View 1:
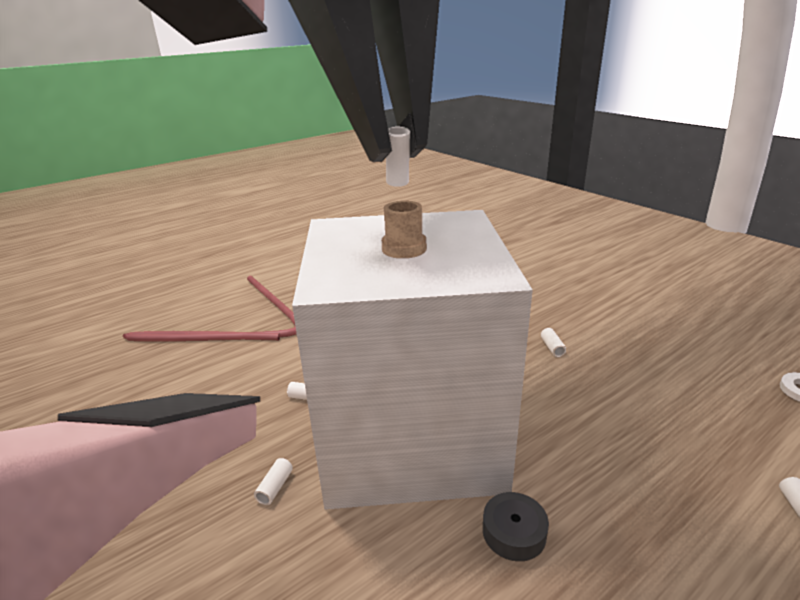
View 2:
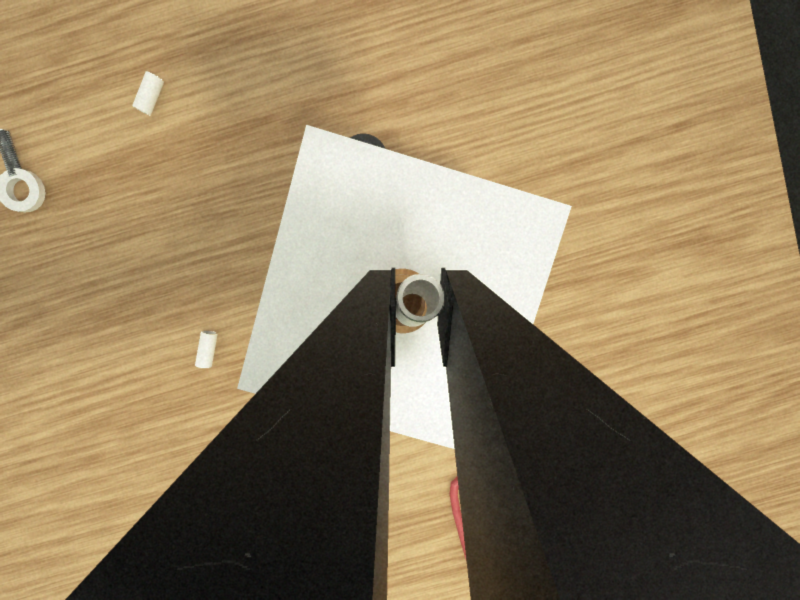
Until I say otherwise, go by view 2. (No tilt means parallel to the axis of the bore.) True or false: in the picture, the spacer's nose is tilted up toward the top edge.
False

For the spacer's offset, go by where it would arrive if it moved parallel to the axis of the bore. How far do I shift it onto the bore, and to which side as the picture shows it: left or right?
2 mm to the left

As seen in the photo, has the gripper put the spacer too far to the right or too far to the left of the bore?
It has put it too far to the right.

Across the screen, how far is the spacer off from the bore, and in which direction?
2 mm to the right
